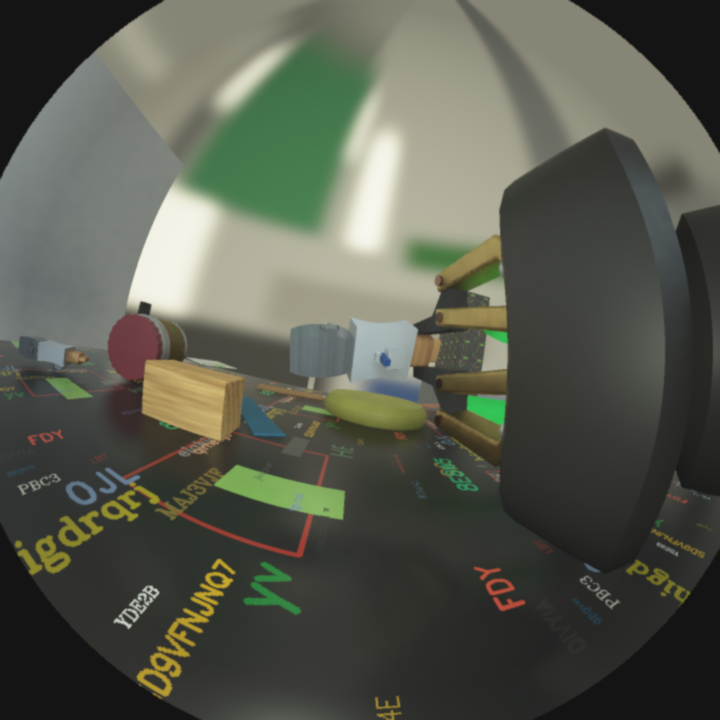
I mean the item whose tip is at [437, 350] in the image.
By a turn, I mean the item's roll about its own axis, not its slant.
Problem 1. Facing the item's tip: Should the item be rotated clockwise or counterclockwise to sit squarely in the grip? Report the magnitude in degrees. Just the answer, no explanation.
Clockwise, 25°
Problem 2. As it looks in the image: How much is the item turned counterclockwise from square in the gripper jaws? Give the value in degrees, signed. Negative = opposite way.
-25
